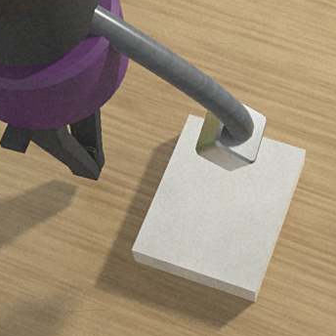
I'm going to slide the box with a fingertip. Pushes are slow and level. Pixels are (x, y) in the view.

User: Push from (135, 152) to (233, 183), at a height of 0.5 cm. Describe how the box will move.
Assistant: It slides, and turns clockwise by about 20° (seen from above).

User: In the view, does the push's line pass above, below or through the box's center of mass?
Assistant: Above it

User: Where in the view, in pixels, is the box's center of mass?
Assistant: (221, 205)

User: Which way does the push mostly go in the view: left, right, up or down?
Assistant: right
